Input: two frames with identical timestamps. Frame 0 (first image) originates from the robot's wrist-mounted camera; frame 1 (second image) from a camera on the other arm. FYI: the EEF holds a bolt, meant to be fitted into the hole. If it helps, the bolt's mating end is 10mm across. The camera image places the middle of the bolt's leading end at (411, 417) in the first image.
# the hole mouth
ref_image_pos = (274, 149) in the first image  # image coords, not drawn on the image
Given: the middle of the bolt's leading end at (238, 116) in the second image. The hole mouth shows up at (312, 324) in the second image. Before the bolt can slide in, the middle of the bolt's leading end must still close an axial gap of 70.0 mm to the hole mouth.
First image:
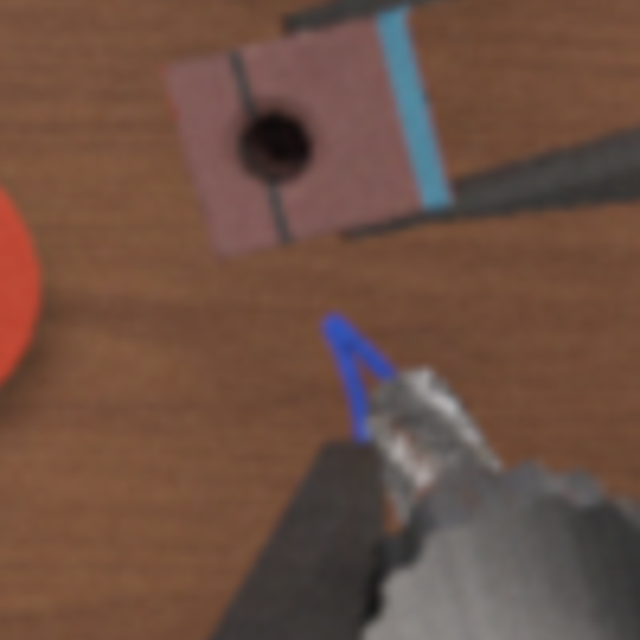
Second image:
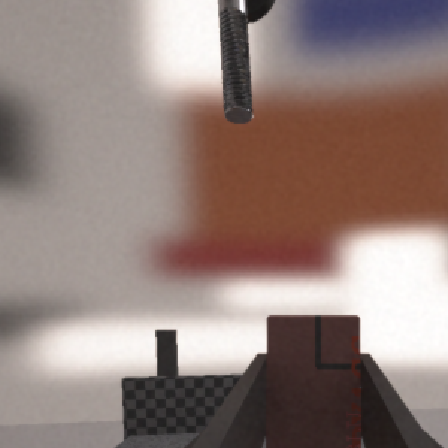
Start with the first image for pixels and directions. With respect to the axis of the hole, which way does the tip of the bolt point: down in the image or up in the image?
up

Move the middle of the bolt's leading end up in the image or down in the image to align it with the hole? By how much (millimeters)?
up, 21.9 mm

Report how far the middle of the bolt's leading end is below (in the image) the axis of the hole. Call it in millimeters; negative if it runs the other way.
21.9

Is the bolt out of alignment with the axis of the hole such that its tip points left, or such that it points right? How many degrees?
left, 6°

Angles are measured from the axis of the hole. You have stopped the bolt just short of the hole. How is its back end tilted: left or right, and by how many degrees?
Right, 6°
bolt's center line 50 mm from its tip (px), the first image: (504, 595)
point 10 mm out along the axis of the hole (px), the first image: (270, 155)
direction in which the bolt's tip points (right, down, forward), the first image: [-0.23, -0.24, 0.94]
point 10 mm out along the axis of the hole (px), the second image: (312, 296)
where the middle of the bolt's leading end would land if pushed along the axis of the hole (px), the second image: (235, 320)
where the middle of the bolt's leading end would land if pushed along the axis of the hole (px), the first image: (397, 302)
